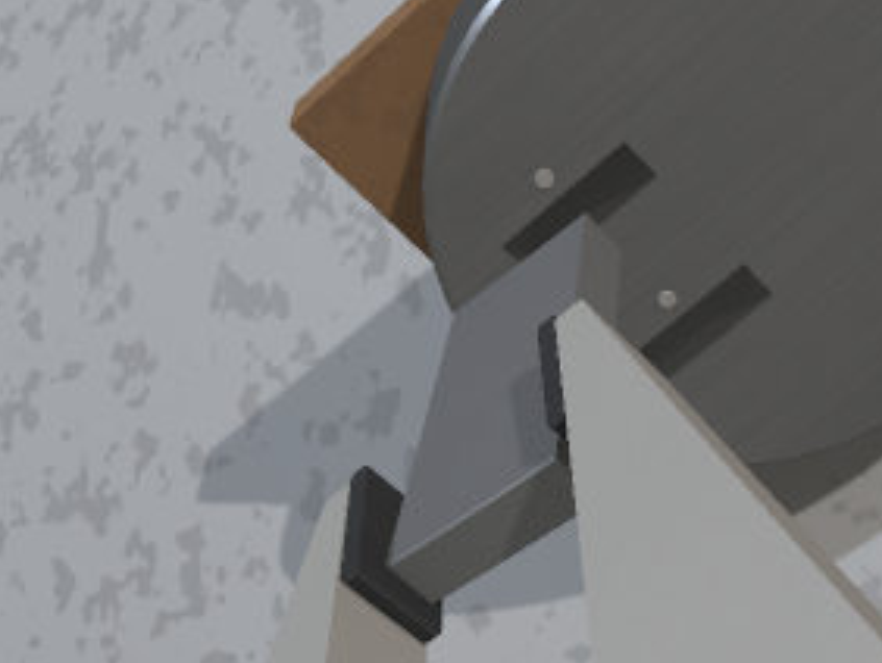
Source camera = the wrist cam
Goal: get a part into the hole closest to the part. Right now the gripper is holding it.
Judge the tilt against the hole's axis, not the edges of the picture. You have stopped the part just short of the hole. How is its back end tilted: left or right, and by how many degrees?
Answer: Left, 8.0°

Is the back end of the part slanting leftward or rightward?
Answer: It slants leftward.

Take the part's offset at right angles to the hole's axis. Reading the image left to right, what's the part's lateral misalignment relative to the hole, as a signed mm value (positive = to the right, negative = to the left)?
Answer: -5 mm

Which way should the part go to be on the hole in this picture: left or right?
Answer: right

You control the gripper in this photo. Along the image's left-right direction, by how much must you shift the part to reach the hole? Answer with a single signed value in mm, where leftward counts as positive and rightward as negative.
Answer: -5 mm
